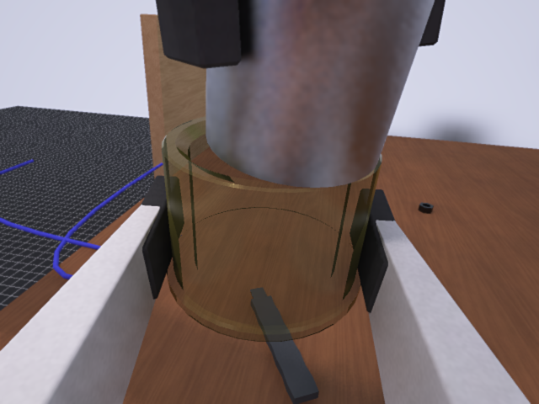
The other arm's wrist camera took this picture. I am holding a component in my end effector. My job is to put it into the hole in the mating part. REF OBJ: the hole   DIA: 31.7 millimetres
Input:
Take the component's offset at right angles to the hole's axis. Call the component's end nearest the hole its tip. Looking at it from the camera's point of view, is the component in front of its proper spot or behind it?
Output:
front
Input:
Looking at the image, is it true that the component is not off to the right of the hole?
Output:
No
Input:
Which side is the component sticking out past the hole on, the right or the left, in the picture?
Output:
right
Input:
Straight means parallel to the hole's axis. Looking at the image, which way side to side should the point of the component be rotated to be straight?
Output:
Right
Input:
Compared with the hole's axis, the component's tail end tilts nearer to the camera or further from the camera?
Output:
Nearer
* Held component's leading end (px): x=292, y=138
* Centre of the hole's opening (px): x=272, y=140
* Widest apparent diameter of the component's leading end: 174 px
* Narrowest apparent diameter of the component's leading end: 79 px
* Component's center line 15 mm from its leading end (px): x=308, y=47
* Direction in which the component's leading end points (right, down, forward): [-0.11, 0.79, 0.60]
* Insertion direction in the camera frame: [-0.06, 0.87, 0.49]
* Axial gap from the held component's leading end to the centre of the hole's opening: 2.3 mm
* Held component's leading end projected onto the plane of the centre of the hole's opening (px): x=291, y=150
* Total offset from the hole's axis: 5.8 mm
